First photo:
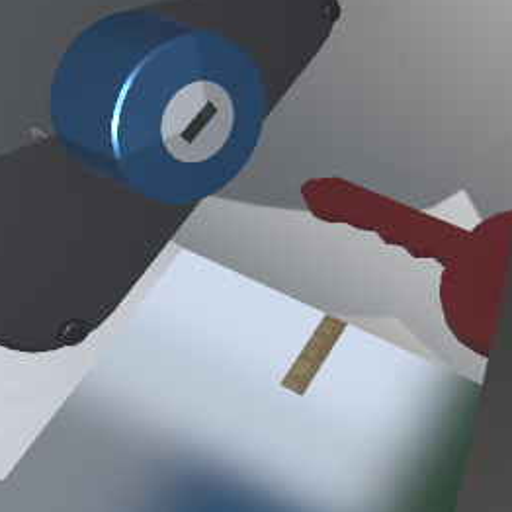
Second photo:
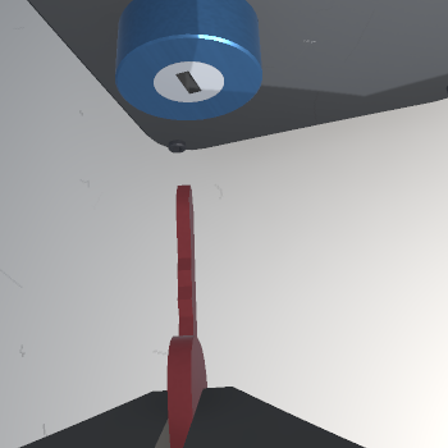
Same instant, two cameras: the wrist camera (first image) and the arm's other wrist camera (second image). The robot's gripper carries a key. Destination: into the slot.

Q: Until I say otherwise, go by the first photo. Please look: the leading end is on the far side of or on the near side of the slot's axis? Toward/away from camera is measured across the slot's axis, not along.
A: near side

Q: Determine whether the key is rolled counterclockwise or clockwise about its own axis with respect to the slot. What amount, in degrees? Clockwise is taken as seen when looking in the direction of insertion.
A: clockwise, 15°

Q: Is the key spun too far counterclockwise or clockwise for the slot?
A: Clockwise

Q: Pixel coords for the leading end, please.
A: (305, 188)

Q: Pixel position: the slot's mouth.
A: (199, 122)

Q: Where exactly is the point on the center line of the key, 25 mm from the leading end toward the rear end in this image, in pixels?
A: (470, 258)

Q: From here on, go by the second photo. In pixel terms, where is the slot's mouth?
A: (188, 82)

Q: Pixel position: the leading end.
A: (184, 187)

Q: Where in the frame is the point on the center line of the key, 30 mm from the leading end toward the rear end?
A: (189, 386)

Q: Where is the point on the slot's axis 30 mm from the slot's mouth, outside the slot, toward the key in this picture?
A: (192, 248)

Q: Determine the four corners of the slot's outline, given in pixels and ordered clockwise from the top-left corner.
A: (175, 74), (188, 70), (202, 90), (189, 93)

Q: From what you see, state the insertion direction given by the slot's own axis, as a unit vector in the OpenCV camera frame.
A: [-0.08, -0.90, 0.42]

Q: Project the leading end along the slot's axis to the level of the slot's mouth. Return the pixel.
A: (183, 73)

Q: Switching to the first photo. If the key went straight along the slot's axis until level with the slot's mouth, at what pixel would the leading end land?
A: (185, 137)

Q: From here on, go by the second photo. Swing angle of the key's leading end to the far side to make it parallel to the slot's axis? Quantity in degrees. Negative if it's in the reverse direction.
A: 0
